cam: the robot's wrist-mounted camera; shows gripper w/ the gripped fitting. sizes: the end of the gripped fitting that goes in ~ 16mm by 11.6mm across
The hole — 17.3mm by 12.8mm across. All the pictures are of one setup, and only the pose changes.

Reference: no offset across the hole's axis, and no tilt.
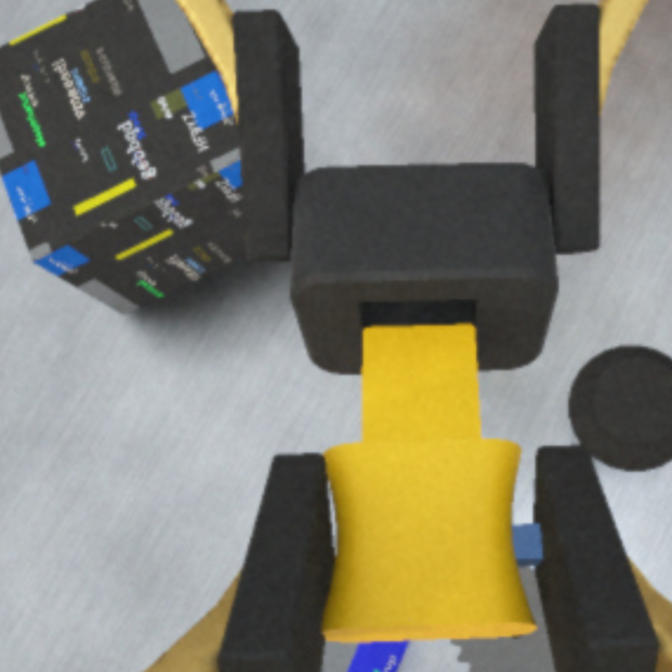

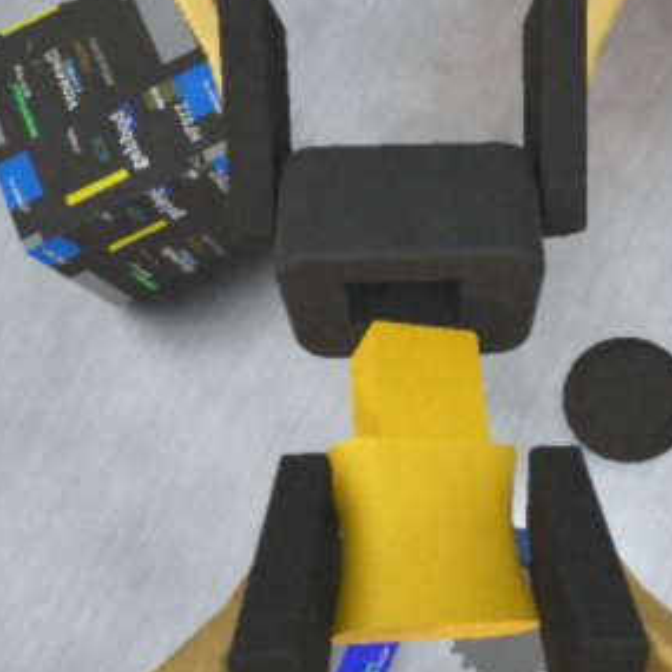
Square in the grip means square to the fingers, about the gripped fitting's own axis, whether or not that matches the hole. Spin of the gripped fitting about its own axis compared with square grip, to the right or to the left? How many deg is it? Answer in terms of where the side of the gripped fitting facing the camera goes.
right, 21°

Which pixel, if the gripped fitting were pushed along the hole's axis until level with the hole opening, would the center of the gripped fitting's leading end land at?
(411, 309)

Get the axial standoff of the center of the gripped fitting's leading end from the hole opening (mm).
6.0 mm

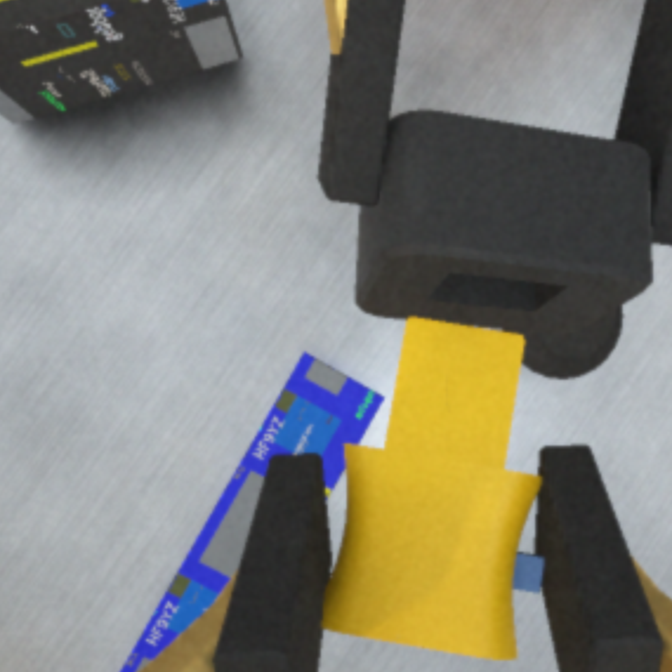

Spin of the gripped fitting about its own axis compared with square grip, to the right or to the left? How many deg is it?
left, 1°

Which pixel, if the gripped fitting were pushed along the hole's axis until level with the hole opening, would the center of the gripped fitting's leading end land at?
(465, 289)

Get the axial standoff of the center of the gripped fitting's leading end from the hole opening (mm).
6.4 mm

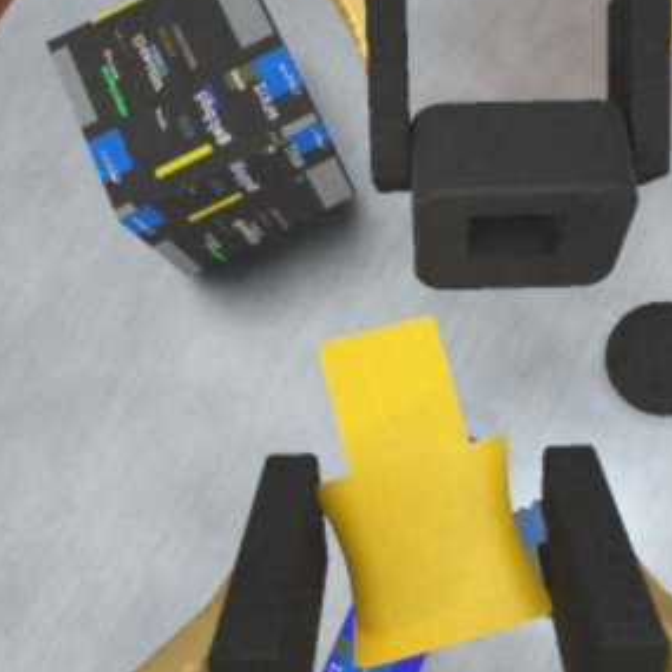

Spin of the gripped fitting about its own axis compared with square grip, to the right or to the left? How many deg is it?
right, 2°

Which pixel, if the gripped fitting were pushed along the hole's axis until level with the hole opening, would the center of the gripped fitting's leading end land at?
(376, 169)

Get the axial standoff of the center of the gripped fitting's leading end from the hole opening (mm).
30.0 mm

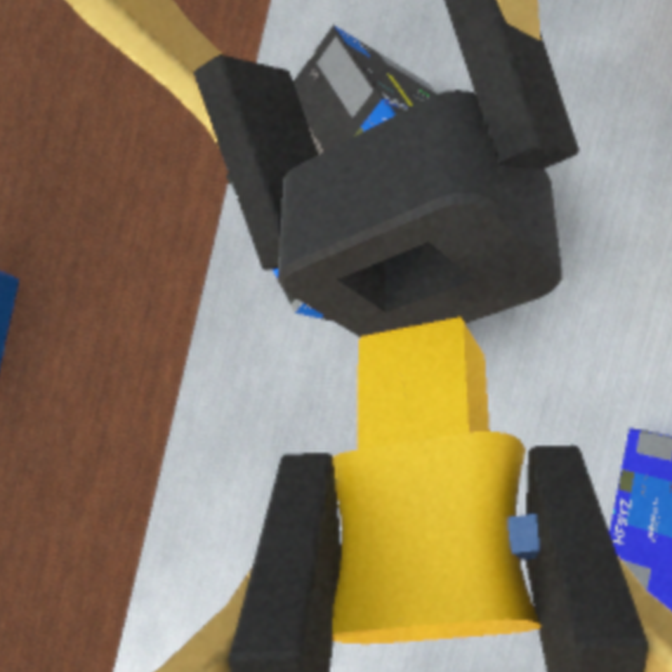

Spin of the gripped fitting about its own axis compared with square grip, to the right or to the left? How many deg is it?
left, 19°

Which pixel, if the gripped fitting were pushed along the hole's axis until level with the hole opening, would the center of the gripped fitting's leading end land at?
(420, 278)

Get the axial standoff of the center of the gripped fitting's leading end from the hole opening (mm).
11.4 mm

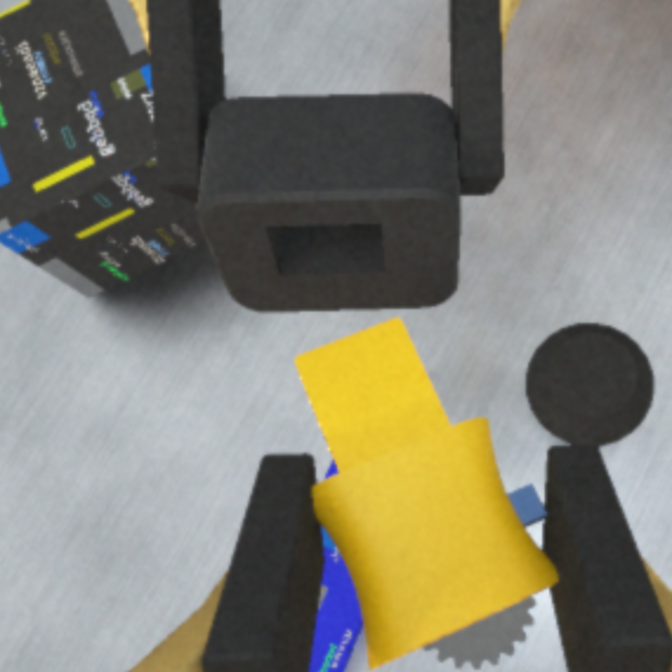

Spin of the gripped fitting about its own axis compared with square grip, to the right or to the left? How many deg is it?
right, 1°

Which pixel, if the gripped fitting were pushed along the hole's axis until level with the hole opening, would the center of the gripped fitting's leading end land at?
(351, 252)

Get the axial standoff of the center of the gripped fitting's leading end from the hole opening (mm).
17.6 mm

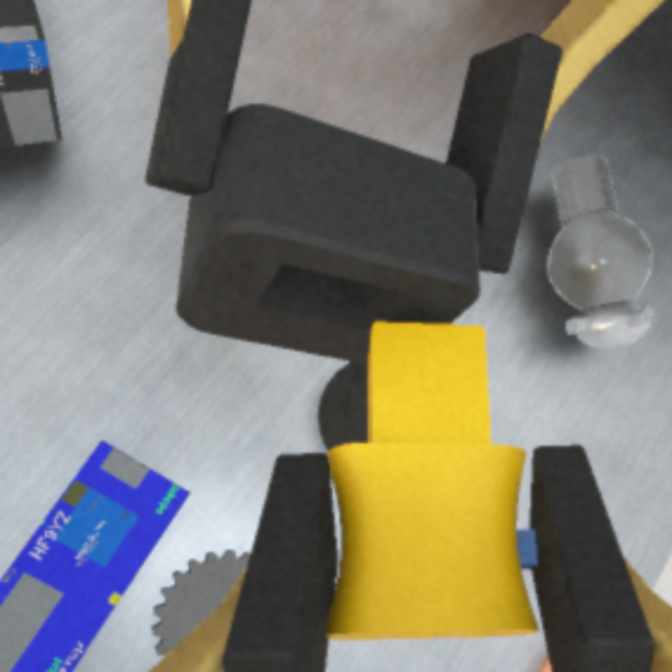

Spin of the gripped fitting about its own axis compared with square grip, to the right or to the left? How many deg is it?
right, 7°

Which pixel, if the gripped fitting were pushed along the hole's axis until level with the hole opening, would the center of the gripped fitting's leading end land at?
(423, 318)

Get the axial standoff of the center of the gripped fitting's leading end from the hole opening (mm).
3.6 mm

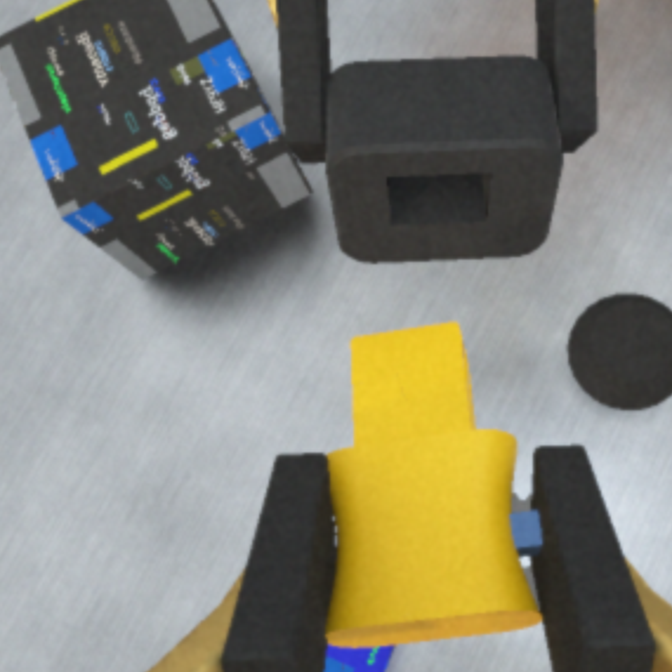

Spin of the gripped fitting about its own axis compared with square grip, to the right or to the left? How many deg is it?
left, 9°

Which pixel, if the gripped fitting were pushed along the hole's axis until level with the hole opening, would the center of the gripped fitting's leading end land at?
(403, 194)

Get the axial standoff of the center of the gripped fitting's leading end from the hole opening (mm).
29.7 mm
